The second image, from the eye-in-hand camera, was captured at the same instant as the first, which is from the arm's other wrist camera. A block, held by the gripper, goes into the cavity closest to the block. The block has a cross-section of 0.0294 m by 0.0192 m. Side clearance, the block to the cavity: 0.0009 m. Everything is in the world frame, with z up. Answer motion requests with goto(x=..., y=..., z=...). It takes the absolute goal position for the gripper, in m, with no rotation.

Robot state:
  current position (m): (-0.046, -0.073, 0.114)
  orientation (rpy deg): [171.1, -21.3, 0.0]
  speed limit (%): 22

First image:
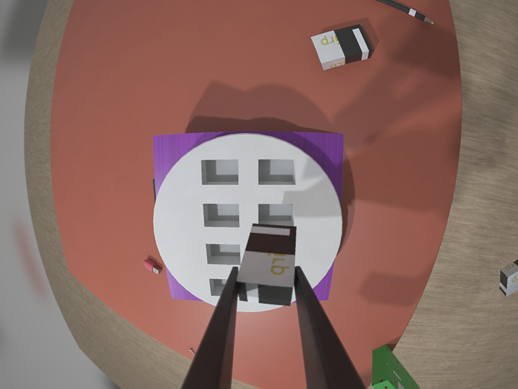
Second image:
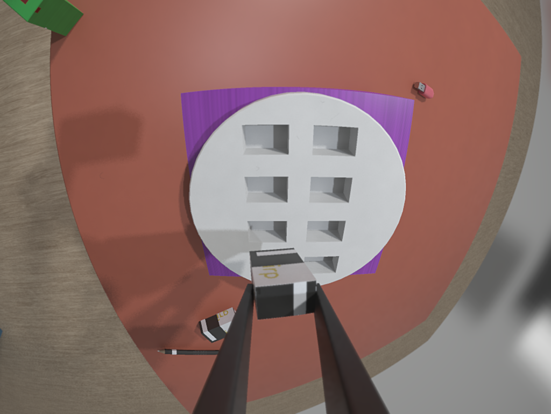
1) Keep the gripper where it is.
goto(x=-0.046, y=-0.073, z=0.114)
